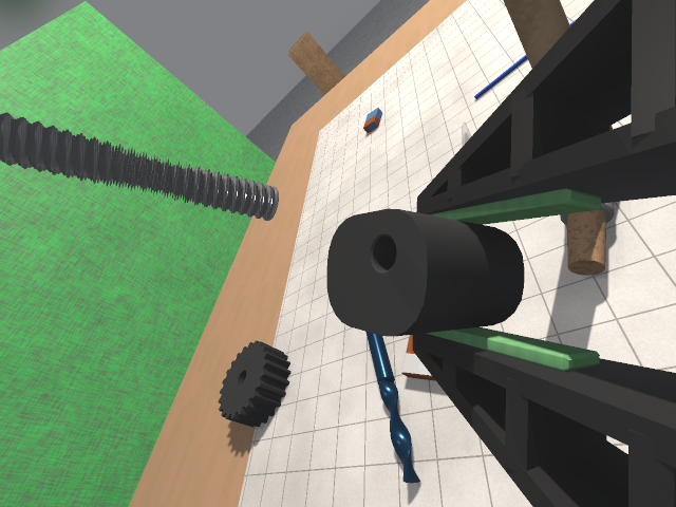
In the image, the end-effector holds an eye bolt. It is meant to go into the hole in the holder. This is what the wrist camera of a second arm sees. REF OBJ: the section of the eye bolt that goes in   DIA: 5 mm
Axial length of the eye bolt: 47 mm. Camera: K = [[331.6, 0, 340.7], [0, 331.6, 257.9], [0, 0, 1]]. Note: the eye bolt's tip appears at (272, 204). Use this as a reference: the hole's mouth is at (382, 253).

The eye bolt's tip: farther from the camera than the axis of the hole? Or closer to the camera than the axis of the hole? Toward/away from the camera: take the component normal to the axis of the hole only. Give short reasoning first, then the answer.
Leading end at (272, 204), hole at (382, 253)
Gap along the axis ≈ 17.5 mm
Pushed straight in, it lands at (370, 219)
Its miss has a component of 16.8 px farther from the camera
Scale that way ≈ 3.94 px/mm
Offset = 16.8 / 3.94 = 4.3 mm
Answer: farther
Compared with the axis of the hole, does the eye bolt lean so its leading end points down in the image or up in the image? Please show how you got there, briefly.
Leading end at (272, 204)
20 mm back along its center line: (96, 161)
If it were straight, that would be at (93, 176)
The difference has a component of 17.0 px up in the image
At about 9.52 px/mm, that's 17.0 / 9.52 = 1.8 mm
Its back end leans asin(1.8 / 20) = 5° that way, so its leading end points down in the image
Answer: down
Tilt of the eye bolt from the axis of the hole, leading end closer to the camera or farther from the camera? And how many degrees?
closer, 4°
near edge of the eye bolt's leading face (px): (278, 204)
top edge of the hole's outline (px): (384, 235)
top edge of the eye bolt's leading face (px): (276, 187)
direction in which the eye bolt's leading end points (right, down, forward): [0.84, 0.15, 0.52]
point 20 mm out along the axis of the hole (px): (263, 243)
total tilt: 6°
